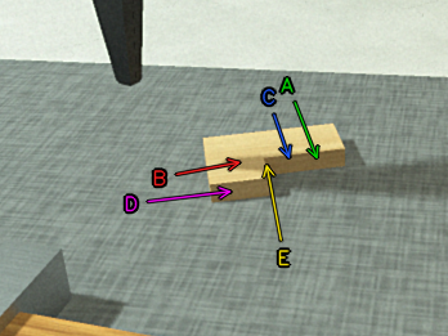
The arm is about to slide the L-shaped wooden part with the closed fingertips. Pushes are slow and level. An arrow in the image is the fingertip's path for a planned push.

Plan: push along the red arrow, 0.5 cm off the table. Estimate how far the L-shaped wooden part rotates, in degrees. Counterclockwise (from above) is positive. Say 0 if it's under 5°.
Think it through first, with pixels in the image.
The push goes from (176, 174) to (238, 162).
In the image, it goes mostly right.
The center of mass is at (265, 157).
The push's line passes through the center of mass.
Pushing right, through the center of mass, slides it with almost no turn.
Answer: 0
